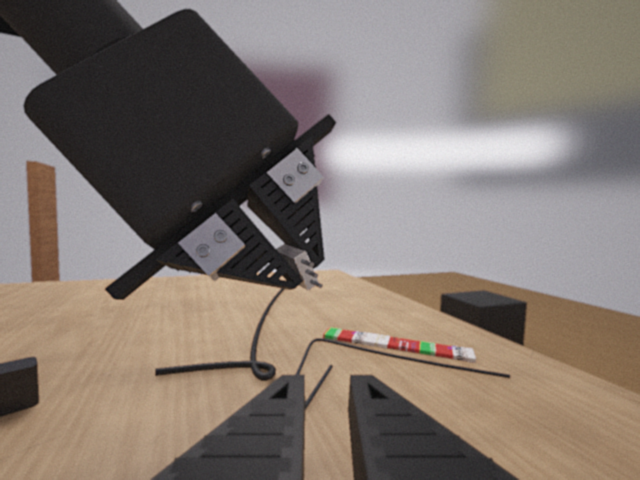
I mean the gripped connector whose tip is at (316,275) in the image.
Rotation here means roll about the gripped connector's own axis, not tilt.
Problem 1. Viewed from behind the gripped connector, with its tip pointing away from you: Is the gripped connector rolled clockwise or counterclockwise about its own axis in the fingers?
counterclockwise
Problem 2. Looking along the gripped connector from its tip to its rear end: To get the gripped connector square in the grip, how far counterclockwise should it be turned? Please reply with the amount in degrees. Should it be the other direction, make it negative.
12
